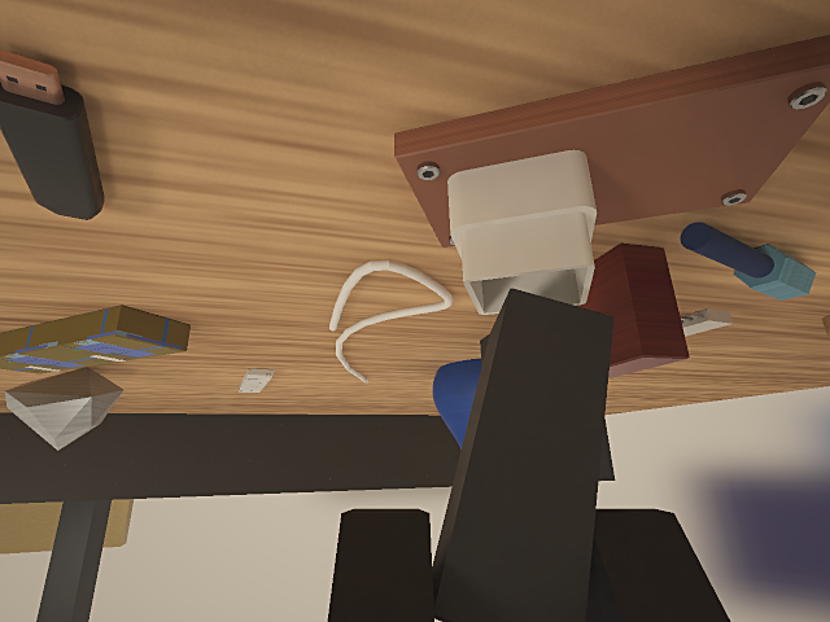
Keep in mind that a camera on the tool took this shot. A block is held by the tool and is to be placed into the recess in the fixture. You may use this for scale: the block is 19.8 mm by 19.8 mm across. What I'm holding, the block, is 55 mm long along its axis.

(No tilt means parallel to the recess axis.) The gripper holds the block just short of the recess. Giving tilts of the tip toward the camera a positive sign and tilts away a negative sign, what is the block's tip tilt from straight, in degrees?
-15°
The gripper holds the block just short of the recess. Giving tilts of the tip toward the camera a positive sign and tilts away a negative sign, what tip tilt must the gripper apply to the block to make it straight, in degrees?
+15°
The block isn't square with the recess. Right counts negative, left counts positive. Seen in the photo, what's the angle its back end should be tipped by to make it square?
-15°
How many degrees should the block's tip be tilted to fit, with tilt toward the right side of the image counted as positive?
-15°
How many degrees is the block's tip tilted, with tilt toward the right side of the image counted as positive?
15°
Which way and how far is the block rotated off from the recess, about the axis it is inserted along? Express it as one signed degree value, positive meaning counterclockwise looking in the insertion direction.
-17°
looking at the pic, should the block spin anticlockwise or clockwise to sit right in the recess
anticlockwise
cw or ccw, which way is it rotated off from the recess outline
cw
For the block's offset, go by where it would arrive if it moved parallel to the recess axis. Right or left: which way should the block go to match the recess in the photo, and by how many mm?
Left, 2.7 mm
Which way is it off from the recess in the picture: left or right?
Right
